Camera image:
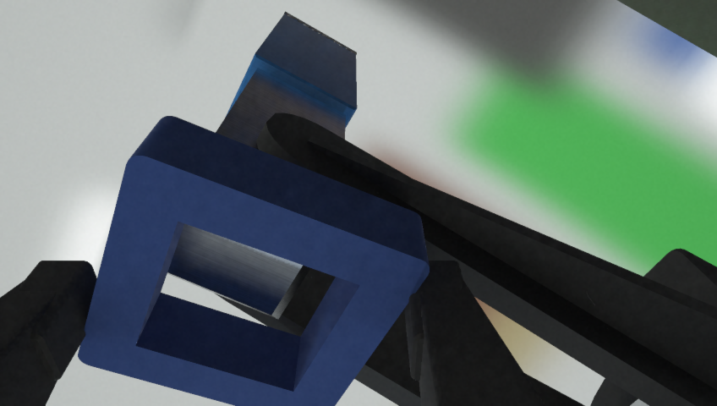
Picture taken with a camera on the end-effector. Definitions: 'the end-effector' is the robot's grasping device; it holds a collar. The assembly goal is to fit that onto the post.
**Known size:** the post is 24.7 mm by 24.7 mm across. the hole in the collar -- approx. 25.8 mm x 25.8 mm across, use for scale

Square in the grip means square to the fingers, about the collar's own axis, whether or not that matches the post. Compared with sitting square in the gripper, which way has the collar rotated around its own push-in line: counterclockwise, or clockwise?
It has rotated clockwise, by 25 degrees.
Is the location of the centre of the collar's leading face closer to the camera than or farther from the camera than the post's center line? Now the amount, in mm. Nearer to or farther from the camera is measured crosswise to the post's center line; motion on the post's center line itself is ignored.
0.4 mm farther
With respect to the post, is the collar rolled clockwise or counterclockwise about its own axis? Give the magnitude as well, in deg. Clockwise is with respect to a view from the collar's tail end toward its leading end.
4° counterclockwise
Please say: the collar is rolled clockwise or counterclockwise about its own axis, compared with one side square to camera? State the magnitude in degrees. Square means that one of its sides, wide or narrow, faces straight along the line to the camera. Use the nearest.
8° clockwise
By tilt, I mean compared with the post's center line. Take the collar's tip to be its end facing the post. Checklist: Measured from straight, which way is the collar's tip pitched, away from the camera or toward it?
The tip is pitched 5° toward the camera.
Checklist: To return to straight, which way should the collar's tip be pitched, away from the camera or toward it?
The tip should be pitched 5° away from the camera.
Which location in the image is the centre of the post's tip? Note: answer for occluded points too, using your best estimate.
[241, 250]
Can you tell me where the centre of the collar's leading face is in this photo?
[256, 264]
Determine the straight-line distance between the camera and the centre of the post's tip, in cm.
8.9 cm
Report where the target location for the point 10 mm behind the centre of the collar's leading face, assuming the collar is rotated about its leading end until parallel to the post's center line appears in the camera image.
[245, 304]
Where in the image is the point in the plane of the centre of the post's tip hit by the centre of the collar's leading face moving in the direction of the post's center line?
[258, 257]
